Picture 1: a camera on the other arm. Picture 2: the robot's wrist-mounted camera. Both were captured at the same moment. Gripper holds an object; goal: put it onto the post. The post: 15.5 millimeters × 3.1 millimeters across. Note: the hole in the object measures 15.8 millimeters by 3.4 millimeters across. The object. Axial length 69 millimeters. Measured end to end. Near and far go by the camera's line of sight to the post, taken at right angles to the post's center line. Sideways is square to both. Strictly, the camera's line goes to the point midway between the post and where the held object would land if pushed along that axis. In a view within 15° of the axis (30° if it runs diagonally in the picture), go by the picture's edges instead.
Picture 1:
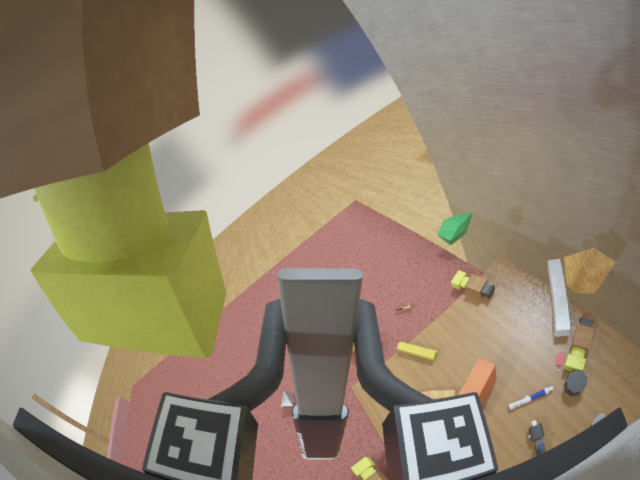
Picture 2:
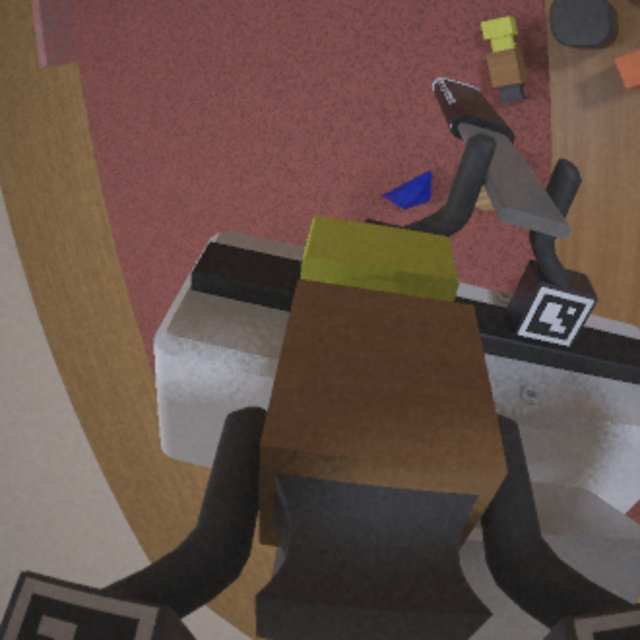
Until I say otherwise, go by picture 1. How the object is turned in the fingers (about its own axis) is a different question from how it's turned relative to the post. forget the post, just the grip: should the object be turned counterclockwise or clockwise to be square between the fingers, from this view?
counterclockwise
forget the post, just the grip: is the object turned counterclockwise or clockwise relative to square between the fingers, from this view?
clockwise
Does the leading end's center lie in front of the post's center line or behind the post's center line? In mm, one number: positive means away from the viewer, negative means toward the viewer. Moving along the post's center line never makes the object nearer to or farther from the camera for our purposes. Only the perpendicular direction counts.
-2
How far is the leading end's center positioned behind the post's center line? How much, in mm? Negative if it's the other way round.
-2
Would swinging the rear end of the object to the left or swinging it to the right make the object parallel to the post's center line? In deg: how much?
0°
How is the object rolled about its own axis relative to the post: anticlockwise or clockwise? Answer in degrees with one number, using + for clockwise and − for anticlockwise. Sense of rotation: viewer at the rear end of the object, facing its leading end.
-4
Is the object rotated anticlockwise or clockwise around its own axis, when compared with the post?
Anticlockwise
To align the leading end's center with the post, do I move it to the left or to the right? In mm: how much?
Right, 31 mm
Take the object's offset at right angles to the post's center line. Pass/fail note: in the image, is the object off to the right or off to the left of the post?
Off to the left
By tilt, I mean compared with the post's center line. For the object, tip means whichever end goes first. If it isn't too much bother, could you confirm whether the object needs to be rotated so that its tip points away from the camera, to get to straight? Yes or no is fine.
No
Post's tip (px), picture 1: (320, 273)
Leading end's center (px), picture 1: (147, 317)
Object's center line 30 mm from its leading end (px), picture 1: (73, 126)
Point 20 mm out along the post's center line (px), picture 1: (320, 164)
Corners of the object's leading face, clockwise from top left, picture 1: (107, 287), (228, 290), (212, 359), (77, 341)
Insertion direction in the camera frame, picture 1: [0.00, 0.83, 0.56]
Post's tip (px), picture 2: (535, 223)
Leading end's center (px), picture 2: (376, 255)
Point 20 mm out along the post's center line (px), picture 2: (563, 277)
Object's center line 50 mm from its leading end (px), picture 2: (371, 476)
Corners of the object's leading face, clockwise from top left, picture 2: (313, 214), (451, 236), (434, 293), (306, 274)
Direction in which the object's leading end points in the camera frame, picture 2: [0.03, -0.59, 0.81]
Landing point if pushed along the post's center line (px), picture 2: (377, 251)
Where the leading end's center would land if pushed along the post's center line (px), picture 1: (151, 324)
